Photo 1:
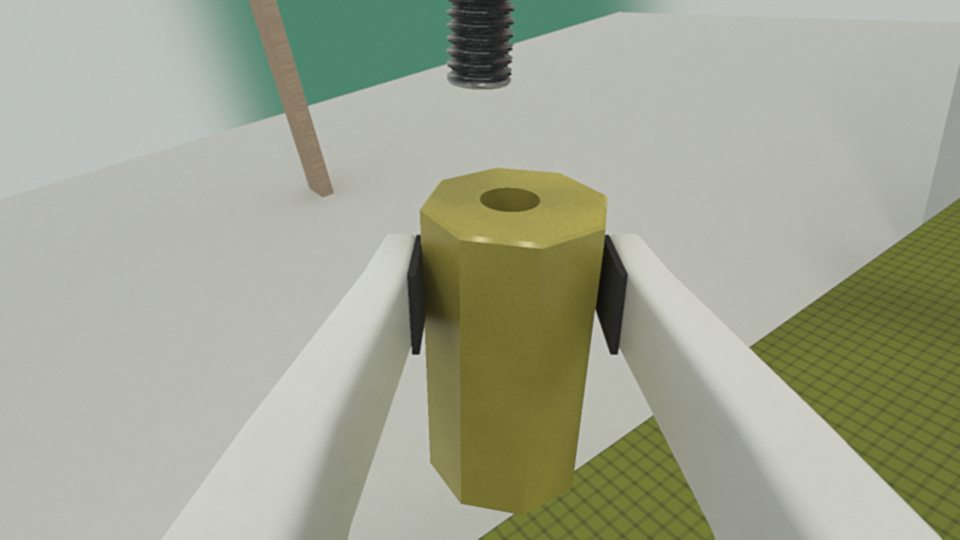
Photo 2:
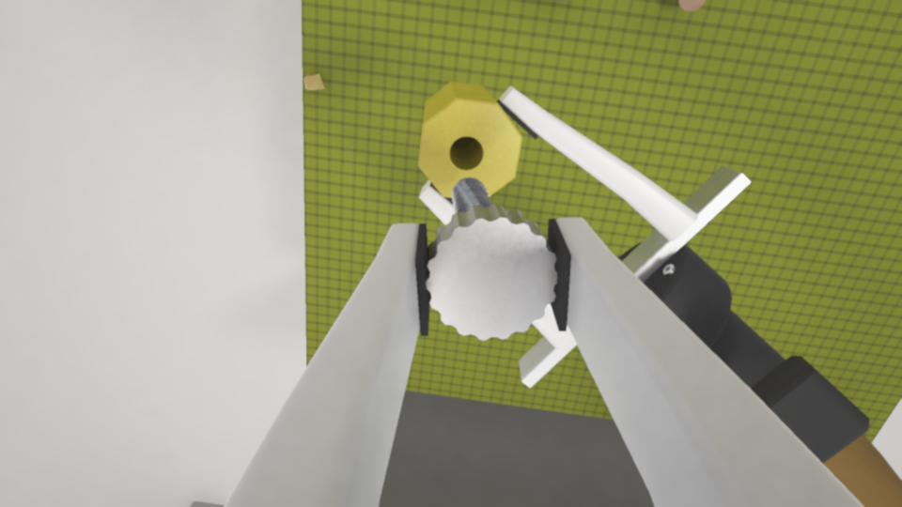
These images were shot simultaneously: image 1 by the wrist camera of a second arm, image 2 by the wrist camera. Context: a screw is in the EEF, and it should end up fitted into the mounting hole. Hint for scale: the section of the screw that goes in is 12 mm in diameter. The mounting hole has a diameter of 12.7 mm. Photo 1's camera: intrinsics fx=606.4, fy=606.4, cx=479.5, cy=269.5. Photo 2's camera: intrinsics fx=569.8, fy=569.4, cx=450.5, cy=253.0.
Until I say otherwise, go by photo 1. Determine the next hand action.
Move the screw 6.5 mm right and 5.6 mm away from the camera. Then slide it straight in.
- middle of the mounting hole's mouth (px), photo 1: [509, 199]
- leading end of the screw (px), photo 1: [479, 82]
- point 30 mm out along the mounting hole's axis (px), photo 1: [515, 48]
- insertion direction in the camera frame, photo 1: [-0.01, 0.86, 0.50]
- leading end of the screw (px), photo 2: [469, 193]
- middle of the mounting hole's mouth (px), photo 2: [466, 153]
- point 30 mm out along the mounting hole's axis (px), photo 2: [471, 171]
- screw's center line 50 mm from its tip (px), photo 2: [482, 243]
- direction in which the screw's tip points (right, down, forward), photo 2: [-0.04, -0.35, 0.94]
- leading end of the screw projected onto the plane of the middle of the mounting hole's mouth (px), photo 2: [465, 176]
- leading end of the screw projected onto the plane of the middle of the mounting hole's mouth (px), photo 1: [477, 209]

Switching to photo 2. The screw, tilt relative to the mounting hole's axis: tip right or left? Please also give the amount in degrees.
left, 1°
